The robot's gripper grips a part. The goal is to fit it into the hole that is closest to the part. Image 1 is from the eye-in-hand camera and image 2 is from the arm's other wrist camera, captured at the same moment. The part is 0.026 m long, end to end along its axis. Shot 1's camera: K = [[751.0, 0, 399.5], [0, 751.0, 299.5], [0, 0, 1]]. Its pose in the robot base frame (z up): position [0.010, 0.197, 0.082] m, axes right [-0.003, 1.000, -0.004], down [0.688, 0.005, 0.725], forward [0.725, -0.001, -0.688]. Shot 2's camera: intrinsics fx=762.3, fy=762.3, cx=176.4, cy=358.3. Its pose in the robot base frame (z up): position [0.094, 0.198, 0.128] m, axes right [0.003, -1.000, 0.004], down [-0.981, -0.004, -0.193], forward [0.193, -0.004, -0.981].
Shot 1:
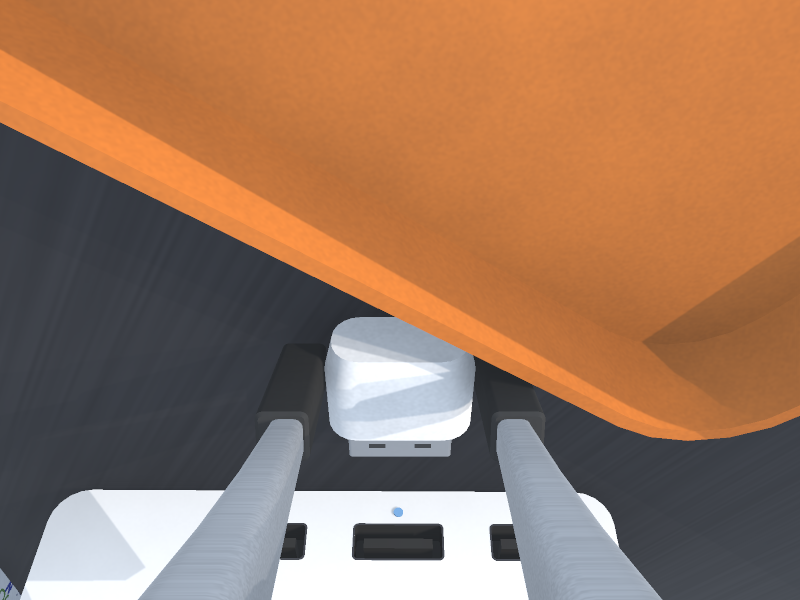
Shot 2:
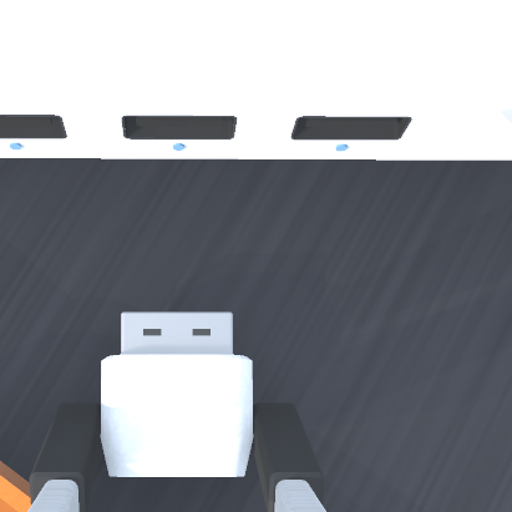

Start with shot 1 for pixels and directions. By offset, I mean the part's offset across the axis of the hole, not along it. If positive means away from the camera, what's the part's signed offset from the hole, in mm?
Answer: +4.1 mm

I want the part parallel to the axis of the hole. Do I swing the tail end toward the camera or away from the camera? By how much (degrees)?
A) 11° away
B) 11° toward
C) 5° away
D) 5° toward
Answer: D

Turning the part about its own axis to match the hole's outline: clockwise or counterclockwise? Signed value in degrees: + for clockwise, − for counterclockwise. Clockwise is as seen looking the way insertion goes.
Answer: 0
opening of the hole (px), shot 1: (398, 541)
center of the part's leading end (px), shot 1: (399, 441)
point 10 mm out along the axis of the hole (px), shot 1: (398, 518)
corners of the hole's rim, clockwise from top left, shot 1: (355, 525), (441, 525), (442, 558), (353, 558)
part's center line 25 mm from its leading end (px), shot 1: (400, 342)
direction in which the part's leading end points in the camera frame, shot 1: [0.00, 0.74, 0.67]
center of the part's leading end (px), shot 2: (176, 315)
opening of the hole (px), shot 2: (179, 127)
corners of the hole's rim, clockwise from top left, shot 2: (123, 116), (235, 116), (231, 138), (126, 137)
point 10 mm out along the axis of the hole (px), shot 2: (178, 184)
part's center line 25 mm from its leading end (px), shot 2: (176, 471)
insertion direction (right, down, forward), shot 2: [0.00, -0.98, 0.19]
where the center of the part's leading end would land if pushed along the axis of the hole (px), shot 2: (177, 139)
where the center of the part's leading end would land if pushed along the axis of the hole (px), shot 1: (399, 523)
